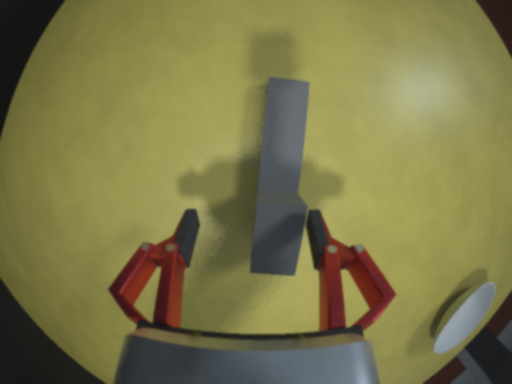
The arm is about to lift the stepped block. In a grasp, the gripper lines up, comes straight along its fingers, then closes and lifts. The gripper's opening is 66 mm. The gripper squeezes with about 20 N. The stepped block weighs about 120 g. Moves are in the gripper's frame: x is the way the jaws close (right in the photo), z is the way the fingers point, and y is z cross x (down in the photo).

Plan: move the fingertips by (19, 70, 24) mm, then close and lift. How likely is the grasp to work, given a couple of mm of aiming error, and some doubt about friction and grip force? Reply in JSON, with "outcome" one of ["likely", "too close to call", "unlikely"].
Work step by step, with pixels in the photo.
Open fingertips: (239, 254) and (311, 254)
Their height above the table: 6 mm
Way in: clear.
Between the pads: nothing. They close 3 mm to the side of it.
Answer: {"outcome": "unlikely"}

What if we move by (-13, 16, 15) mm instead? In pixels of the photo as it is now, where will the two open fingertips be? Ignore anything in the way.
(189, 218) and (281, 219)

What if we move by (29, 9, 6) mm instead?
(246, 222) and (344, 221)

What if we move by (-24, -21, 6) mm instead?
(157, 183) and (267, 183)

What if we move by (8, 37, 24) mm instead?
(222, 230) and (304, 230)
